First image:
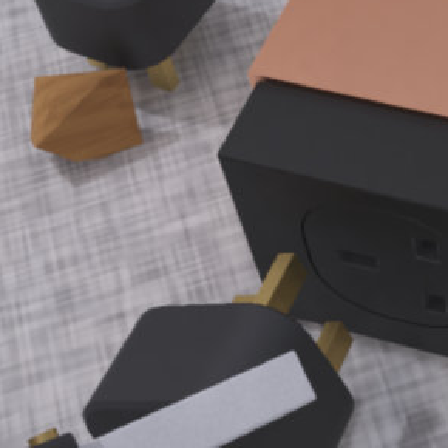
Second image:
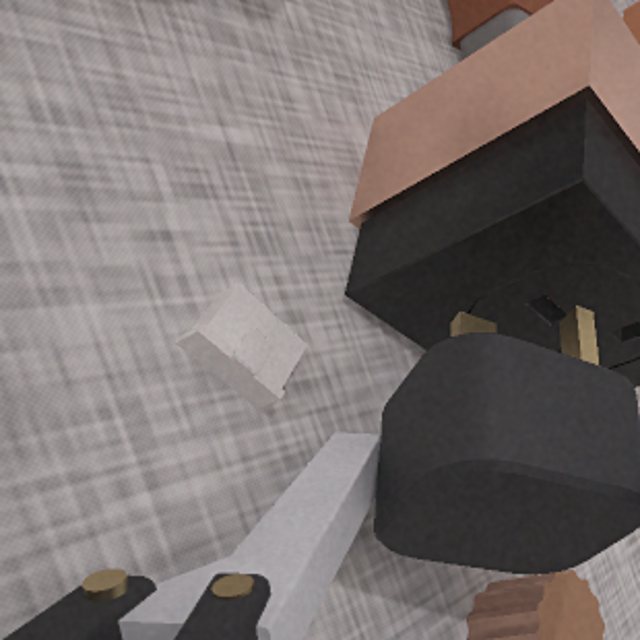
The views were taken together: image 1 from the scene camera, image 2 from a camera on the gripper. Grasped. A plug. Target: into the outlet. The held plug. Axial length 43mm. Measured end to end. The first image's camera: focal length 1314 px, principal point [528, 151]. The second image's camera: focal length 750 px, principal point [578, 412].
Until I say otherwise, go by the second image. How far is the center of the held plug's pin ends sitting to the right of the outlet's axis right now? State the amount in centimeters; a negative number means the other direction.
-1.28
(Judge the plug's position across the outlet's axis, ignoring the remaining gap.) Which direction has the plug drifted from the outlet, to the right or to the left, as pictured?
It has drifted to the left.
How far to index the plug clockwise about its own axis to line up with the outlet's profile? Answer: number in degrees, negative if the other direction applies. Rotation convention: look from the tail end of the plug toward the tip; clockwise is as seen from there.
22
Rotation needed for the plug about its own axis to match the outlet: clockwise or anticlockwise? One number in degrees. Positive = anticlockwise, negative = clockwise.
-22
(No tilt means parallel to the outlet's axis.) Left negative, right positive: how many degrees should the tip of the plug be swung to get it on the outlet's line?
6°
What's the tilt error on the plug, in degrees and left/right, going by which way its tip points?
6° left
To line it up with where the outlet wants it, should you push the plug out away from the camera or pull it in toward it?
Push out
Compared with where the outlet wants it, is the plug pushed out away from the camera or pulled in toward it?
Pulled in
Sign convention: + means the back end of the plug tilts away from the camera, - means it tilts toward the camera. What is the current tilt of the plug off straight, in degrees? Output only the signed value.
-4
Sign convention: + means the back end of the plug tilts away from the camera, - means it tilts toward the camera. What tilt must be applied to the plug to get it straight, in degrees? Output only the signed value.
+4
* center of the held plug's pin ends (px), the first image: [282, 297]
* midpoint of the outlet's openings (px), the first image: [389, 268]
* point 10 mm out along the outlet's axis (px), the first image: [373, 306]
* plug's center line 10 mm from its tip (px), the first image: [263, 333]
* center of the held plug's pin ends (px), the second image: [507, 332]
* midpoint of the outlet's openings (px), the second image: [567, 327]
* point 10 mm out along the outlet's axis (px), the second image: [565, 364]
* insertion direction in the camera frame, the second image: [0.03, -0.87, 0.49]
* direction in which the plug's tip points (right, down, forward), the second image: [-0.08, -0.84, 0.53]
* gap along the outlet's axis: 1.34 cm
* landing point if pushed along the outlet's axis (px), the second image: [512, 280]
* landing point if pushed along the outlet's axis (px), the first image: [306, 248]
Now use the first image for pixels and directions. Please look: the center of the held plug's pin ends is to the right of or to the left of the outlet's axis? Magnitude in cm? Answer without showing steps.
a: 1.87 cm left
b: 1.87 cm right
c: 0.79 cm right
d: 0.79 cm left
a
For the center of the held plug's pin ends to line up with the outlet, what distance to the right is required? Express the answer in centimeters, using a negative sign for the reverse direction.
1.87
